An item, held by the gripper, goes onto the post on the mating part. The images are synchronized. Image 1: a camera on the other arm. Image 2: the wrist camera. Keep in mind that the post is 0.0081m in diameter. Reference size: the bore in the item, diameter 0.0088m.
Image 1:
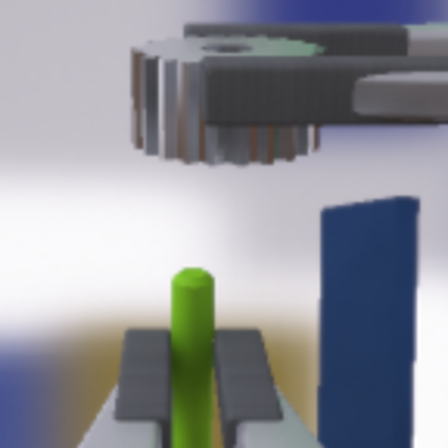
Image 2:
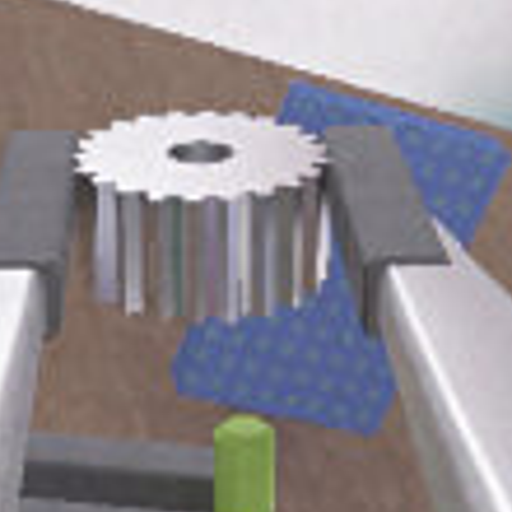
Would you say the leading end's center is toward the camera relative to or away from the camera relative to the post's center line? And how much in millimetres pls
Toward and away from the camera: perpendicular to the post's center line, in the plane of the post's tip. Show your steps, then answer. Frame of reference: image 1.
Image 1: leading end at (225,142), post at (193,272)
Image 2: leading end at (201,267), post at (244,425)
Let g be the gap along the axis, d the offset away from image 1's camera, and s the offset to the right in image 1
s ≈ 5.4 mm
In image 1 it looks 22.0 mm out along the axis: 0.93 g + 0.36 d - 0.01 s = 22.0
In image 2 it looks -5.5 mm across the axis (right is positive): 1.0 d - 0.03 s = -5.5
Solving: g = 25.8 mm, d = -5.3 mm
=> toward, 5.3 mm
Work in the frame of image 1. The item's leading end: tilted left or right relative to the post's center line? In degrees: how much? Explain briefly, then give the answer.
Leading end at (225,142)
10 mm back along its center line: (227,82)
If it were straight, that would be at (227,82)
The difference has a component of 0.1 px left
At about 6.06 px/mm, that's 0.1 / 6.06 = 0.0 mm
Its back end leans asin(0.0 / 10) = 0° that way
=> 0°
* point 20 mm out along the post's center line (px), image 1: (194,166)
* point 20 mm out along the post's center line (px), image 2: (245,291)
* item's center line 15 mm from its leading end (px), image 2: (200,156)
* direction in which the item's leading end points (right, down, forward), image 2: [0.03, 0.95, 0.31]
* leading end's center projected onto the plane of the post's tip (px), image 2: (202,445)
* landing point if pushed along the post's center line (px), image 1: (222,283)
